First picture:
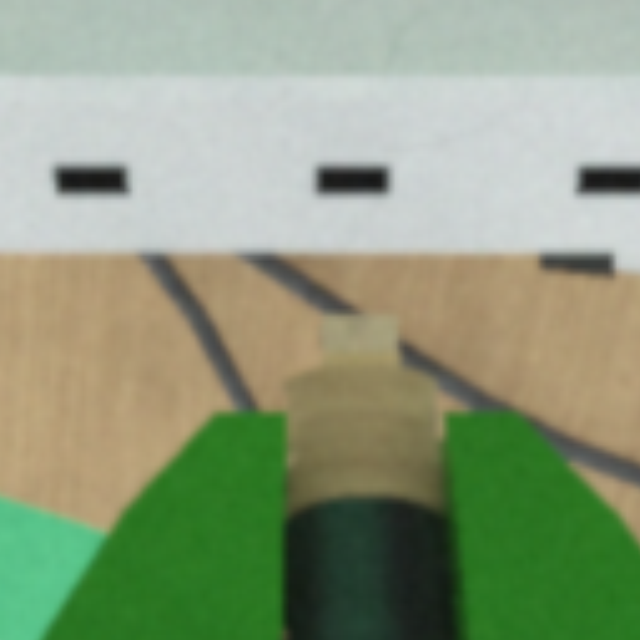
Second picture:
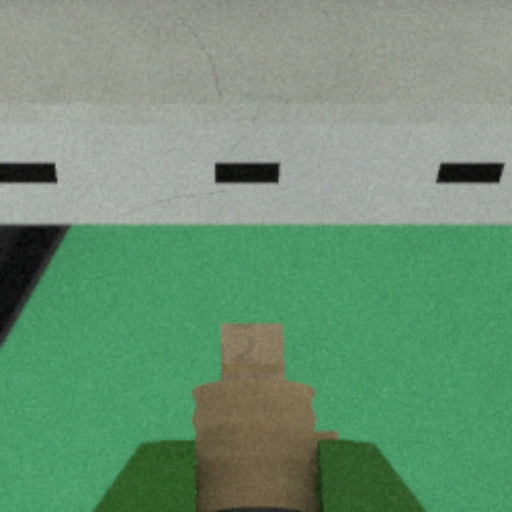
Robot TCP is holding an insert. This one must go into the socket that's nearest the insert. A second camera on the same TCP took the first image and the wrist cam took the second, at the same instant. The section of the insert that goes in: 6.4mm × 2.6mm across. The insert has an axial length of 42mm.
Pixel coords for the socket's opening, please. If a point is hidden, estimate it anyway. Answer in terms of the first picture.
(353, 179)
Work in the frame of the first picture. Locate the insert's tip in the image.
(358, 325)
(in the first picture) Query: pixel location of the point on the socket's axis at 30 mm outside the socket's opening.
(361, 393)
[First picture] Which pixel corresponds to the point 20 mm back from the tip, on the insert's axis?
(365, 501)
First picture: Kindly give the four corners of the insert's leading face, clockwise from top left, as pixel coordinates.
(321, 313), (396, 313), (395, 337), (321, 337)
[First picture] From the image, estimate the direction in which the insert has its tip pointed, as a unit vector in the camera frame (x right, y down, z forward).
[-0.01, -0.47, 0.88]
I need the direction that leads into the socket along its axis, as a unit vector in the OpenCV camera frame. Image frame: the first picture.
[-0.01, -0.47, 0.88]
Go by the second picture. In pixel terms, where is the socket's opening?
(247, 173)
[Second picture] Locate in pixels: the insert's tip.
(251, 329)
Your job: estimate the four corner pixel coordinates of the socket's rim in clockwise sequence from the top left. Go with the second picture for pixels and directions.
(215, 163), (280, 163), (278, 183), (215, 183)
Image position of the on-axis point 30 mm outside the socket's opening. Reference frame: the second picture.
(253, 396)
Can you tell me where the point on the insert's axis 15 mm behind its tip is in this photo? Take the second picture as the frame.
(254, 453)
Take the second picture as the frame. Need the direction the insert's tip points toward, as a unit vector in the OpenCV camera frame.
[0.00, -0.85, 0.53]
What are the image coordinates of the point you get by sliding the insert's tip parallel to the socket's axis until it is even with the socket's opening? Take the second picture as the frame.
(247, 173)
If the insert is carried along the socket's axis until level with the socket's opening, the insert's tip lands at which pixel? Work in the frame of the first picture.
(353, 179)
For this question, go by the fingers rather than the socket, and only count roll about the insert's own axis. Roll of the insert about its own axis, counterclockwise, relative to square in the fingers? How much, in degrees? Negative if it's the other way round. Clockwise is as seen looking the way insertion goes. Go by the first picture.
0
